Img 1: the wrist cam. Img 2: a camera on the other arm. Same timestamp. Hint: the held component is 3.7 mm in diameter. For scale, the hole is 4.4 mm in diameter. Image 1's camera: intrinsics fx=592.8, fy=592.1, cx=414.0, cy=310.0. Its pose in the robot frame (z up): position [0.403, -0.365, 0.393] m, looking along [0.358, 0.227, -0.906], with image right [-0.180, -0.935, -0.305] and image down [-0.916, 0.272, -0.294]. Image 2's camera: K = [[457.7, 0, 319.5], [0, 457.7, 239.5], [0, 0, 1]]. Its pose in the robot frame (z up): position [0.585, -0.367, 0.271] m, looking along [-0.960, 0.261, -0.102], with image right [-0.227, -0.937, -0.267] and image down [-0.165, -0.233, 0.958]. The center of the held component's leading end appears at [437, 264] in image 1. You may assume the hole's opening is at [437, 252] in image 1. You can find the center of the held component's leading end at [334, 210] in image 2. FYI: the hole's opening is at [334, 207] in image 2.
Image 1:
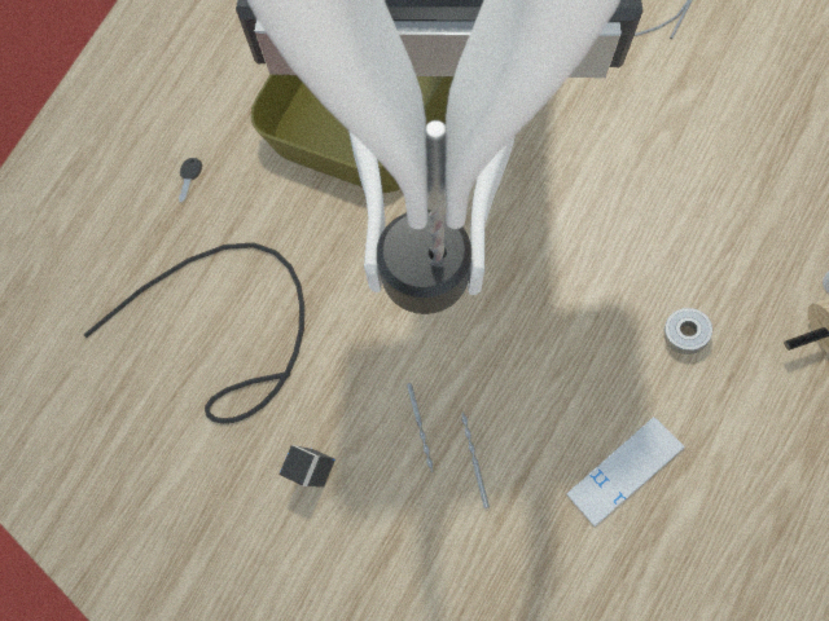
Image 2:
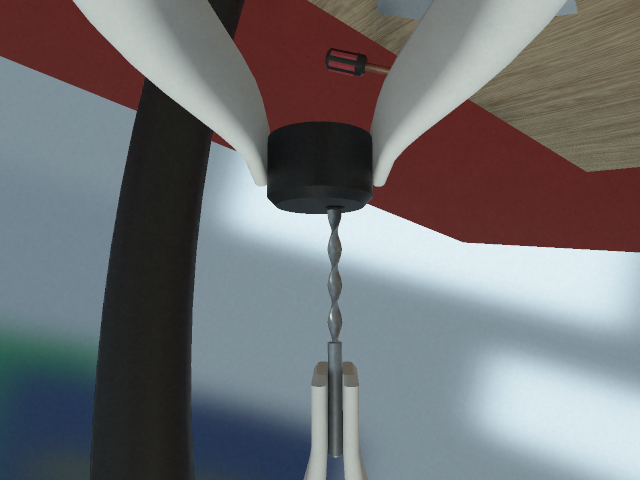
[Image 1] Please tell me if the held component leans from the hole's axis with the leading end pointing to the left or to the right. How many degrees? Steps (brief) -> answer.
Leading end at [437, 264]
50 mm back along its center line: [436, 163]
If it were straight, that would be at [436, 163]
The difference has a component of 0.0 px to the right
At about 5.28 px/mm, that's 0.0 / 5.28 = 0.0 mm
Its back end leans asin(0.0 / 50) = 0° that way
=> 0 deg
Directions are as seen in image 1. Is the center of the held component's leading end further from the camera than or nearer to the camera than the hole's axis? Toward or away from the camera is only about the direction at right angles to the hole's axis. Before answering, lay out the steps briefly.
Image 1: leading end at [437, 264], hole at [437, 252]
Image 2: leading end at [334, 210], hole at [334, 207]
Let g be the gap along the axis, d the offset away from image 1's camera, and s the offset to the right in image 1
s ≈ -0.1 mm
In image 1 it looks -3.1 mm out along the axis: 0.4 g + 0.92 d = -3.1
In image 2 it looks 0.8 mm out along the axis: 0.98 g - 0.19 d = 0.8
Solving: g = 0.2 mm, d = -3.4 mm
=> Nearer
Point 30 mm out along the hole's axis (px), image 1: [437, 198]
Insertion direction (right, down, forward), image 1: [0.04, 0.31, 0.95]
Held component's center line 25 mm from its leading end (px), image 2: [334, 307]
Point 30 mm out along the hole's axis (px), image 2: [335, 327]
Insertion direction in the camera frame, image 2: [0.00, -0.99, 0.12]
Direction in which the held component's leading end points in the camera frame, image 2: [0.00, -0.99, 0.12]
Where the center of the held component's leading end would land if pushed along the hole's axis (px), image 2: [334, 209]
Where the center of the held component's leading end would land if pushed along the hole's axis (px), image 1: [437, 264]
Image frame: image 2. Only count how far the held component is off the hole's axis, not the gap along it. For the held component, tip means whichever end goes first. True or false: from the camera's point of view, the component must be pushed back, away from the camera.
False
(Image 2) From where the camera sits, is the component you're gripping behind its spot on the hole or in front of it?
Behind
